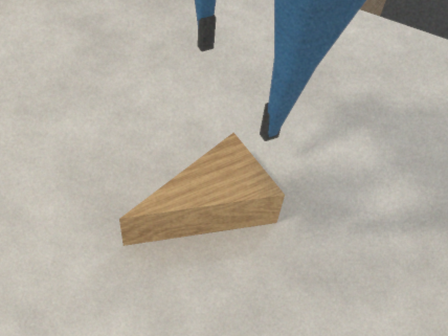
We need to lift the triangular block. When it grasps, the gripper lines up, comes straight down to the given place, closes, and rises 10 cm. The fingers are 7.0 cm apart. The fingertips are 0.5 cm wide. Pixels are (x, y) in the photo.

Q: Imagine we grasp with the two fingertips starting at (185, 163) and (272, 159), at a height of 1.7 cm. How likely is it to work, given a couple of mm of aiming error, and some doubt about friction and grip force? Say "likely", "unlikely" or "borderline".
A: borderline
